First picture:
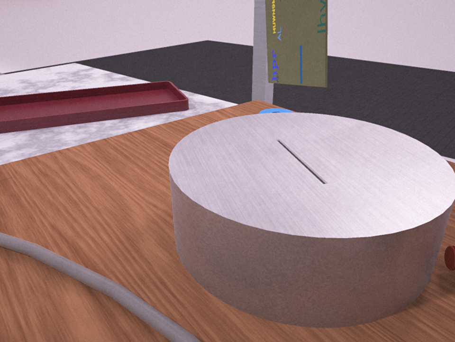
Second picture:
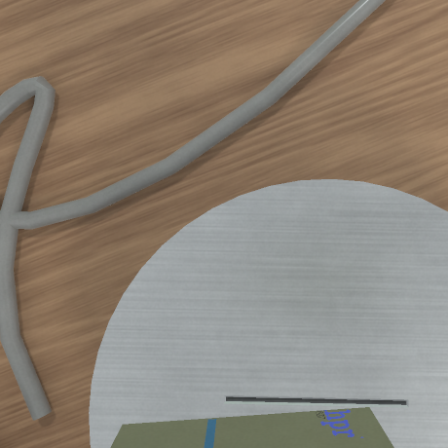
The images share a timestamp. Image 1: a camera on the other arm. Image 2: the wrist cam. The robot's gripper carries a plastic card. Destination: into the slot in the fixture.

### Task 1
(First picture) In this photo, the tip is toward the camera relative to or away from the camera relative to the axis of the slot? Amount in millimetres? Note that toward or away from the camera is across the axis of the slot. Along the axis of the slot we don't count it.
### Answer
16.3 mm toward
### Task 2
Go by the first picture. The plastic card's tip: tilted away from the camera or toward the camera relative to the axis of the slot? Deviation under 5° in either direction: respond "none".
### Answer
Toward
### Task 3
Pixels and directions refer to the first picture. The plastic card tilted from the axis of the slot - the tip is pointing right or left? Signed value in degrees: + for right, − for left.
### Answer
6
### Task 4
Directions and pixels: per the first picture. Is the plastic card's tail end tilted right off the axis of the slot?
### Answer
No
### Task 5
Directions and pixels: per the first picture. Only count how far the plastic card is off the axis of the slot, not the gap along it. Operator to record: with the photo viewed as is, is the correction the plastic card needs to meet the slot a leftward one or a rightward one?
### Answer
Rightward
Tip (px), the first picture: (293, 84)
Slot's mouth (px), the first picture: (298, 158)
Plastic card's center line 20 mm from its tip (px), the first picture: (292, 35)
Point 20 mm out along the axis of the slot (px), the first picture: (302, 122)
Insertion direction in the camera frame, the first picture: [0.01, 0.89, 0.46]
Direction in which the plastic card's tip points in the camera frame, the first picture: [0.07, 0.96, 0.28]
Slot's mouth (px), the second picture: (316, 401)
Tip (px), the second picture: (251, 417)
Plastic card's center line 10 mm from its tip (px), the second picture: (251, 436)
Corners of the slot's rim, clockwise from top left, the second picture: (228, 397), (403, 401), (403, 405), (228, 401)
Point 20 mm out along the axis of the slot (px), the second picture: (311, 430)
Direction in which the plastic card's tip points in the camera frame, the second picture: [-0.19, 0.01, 0.98]
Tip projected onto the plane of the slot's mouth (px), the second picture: (276, 359)
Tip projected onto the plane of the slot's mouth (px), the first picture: (286, 172)
